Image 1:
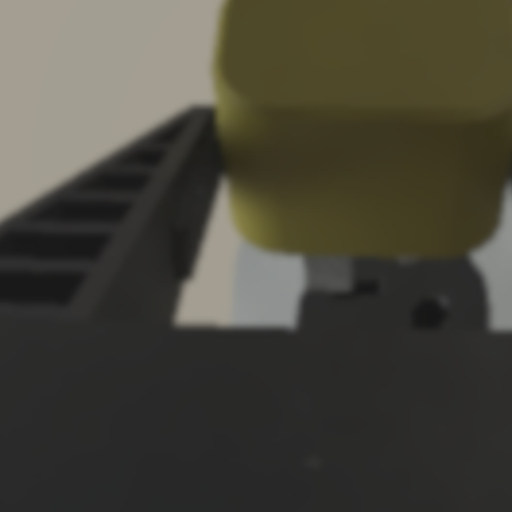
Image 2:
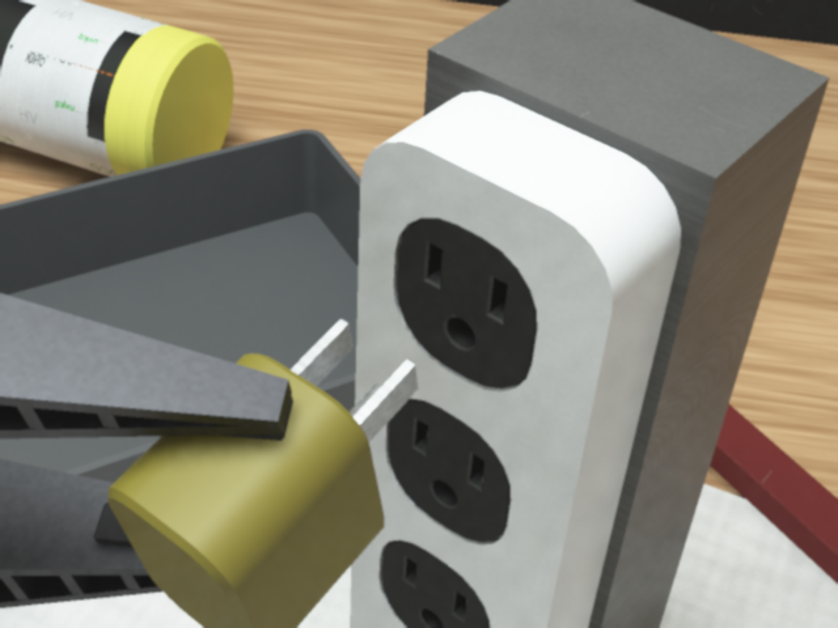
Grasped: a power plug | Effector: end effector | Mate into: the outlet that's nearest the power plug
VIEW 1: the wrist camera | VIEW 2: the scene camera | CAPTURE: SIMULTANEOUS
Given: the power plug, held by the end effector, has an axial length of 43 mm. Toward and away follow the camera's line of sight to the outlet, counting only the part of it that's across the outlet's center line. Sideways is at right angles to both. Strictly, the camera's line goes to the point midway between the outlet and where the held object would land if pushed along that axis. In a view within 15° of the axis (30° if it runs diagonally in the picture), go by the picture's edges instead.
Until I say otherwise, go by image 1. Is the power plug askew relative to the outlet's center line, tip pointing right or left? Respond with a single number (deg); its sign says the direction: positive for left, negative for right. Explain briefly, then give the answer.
Tip at (365, 249)
30 mm back along its center line: (368, 110)
If it were straight, that would be at (311, 115)
The difference has a component of 54.4 px right
At about 8.22 px/mm, that's 54.4 / 8.22 = 6.6 mm
Its back end leans asin(6.6 / 30) = 13° that way, so its tip points left
So: 13
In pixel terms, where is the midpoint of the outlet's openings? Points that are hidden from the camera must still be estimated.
(391, 318)
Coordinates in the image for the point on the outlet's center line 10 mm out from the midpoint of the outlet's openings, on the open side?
(377, 284)
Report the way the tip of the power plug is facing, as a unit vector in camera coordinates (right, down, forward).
[0.00, 0.62, 0.79]
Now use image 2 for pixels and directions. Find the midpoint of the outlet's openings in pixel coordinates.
(462, 306)
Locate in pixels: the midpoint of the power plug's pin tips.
(384, 371)
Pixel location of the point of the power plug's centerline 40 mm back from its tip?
(201, 567)
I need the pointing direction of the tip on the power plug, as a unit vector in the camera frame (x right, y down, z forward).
[0.62, -0.65, 0.43]
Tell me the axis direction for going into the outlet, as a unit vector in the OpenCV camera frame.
[0.63, -0.49, 0.60]
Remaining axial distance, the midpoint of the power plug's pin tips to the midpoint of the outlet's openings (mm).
19.5 mm
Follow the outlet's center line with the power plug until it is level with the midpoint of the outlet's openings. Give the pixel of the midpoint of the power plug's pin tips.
(462, 308)
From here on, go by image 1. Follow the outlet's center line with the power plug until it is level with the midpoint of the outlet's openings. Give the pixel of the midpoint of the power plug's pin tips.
(393, 317)
